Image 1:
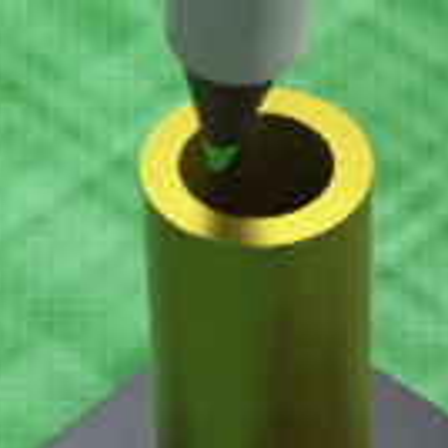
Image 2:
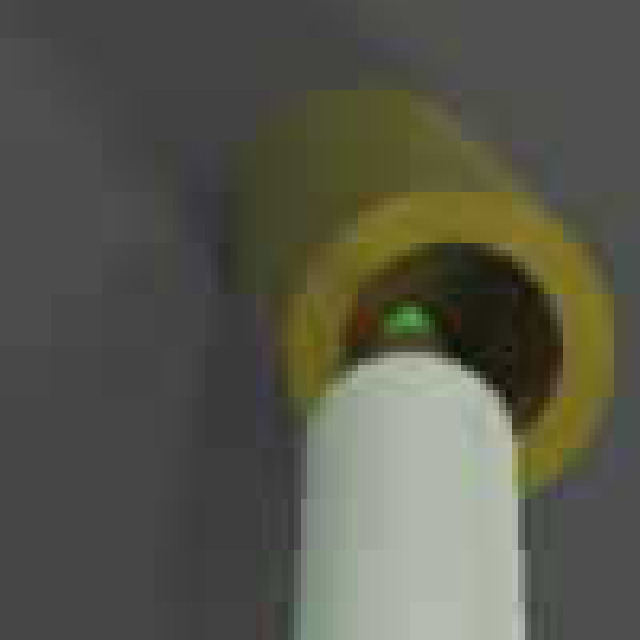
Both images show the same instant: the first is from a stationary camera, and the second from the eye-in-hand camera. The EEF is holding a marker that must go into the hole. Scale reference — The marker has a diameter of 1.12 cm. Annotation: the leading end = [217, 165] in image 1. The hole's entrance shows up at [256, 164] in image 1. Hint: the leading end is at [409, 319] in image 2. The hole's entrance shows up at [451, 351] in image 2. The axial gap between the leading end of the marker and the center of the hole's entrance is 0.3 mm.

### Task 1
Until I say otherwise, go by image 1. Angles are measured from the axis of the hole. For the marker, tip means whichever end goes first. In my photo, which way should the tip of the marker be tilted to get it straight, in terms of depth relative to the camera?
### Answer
Toward the camera
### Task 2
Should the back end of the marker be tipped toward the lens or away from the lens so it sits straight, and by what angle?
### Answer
Away from the lens, 13.5°
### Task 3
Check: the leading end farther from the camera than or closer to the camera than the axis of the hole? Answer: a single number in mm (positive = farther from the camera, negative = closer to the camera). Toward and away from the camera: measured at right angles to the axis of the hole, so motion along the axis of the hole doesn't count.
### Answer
-0.3
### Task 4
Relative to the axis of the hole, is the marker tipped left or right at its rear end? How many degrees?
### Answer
Right, 5.3 degrees
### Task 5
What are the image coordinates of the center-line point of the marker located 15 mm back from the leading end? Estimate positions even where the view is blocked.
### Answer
[231, 54]
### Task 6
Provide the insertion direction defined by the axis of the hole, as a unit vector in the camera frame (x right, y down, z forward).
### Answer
[-0.02, 0.62, 0.79]
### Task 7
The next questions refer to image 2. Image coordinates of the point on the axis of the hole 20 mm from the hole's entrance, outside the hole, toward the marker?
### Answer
[491, 410]
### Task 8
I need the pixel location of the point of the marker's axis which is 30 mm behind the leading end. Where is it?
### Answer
[409, 538]
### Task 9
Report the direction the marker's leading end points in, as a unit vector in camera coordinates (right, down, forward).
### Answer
[0.00, -0.40, 0.92]
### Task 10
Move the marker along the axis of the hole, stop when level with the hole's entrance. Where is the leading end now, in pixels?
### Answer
[409, 319]
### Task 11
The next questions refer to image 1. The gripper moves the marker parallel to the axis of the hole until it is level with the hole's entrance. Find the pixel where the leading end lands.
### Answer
[218, 168]
